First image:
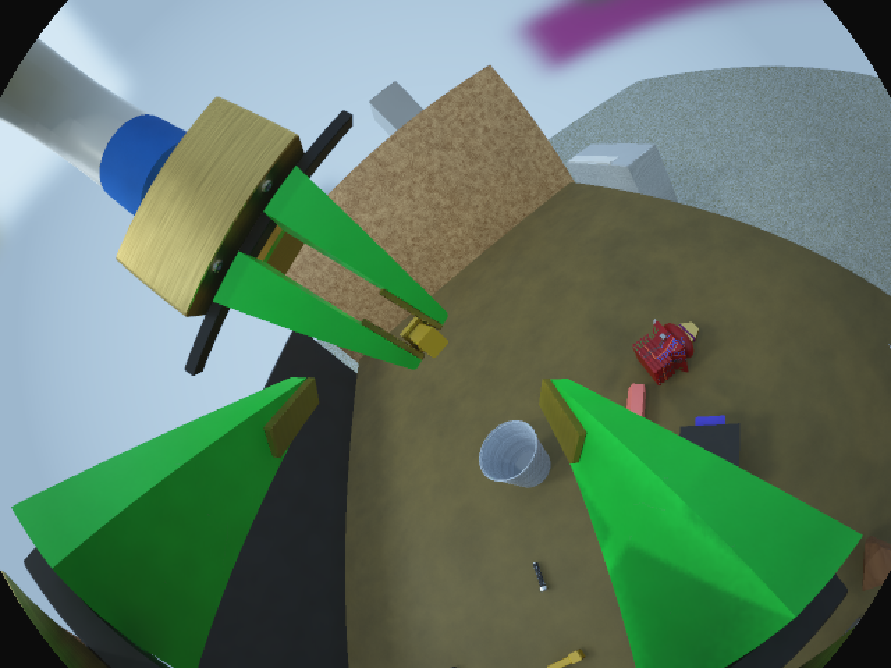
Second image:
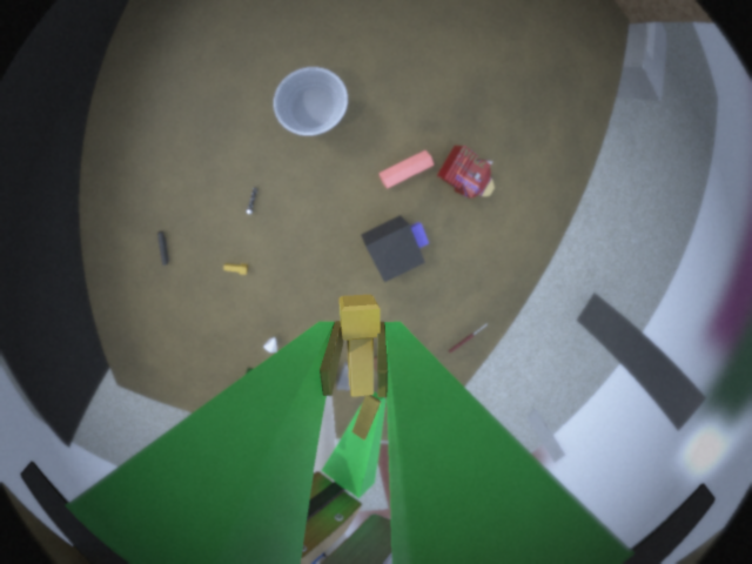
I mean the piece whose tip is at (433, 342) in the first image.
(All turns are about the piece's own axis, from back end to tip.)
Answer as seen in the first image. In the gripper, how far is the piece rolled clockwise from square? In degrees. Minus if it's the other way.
10.9

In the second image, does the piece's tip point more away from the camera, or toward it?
Away
